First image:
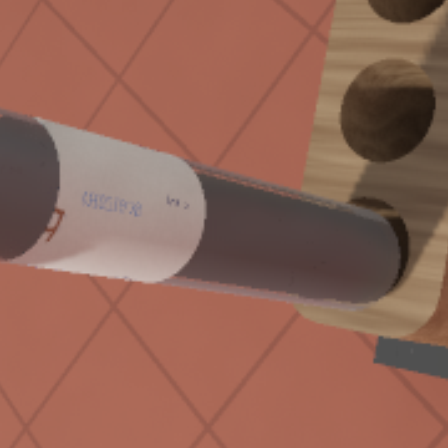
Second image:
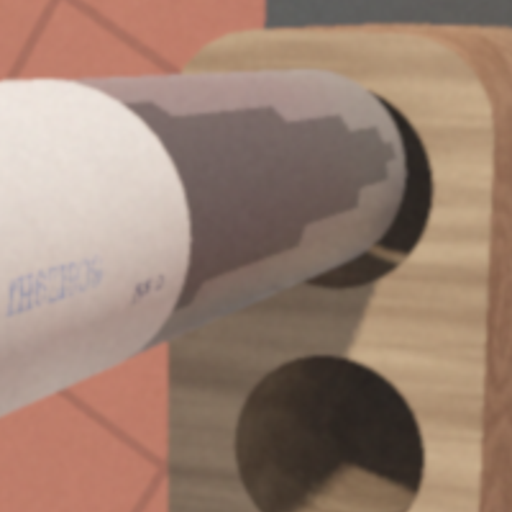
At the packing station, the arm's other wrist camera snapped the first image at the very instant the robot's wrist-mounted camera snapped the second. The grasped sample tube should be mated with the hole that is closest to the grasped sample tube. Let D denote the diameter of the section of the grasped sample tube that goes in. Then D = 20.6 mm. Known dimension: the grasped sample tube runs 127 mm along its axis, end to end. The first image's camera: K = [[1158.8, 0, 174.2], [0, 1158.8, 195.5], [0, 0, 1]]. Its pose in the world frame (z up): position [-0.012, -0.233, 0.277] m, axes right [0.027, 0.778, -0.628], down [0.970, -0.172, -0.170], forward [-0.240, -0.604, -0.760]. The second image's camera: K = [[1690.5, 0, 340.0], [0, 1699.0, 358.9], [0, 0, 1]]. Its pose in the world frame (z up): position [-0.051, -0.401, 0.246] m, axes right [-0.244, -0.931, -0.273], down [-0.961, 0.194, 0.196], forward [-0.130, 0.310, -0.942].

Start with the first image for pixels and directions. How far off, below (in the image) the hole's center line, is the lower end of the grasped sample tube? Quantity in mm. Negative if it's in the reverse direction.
2.1
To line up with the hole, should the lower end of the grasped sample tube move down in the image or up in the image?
up
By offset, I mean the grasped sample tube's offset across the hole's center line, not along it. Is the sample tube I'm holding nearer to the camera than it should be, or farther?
It's nearer than it should be.
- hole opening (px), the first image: (361, 250)
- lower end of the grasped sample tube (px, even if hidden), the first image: (356, 259)
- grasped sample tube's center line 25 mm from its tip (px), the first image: (286, 245)
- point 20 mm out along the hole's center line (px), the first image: (308, 236)
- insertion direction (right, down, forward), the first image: [0.63, 0.17, 0.76]
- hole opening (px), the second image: (333, 187)
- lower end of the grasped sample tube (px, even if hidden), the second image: (312, 169)
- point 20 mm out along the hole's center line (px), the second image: (275, 208)
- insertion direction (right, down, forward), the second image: [0.27, -0.20, 0.94]
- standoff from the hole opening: 3.4 mm
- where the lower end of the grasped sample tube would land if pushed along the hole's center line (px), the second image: (321, 166)
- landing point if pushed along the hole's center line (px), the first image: (365, 261)
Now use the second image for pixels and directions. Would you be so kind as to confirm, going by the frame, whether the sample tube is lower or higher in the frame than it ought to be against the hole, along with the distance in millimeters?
Higher, 2.5 mm
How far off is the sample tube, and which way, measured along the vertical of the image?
2.5 mm toward the top
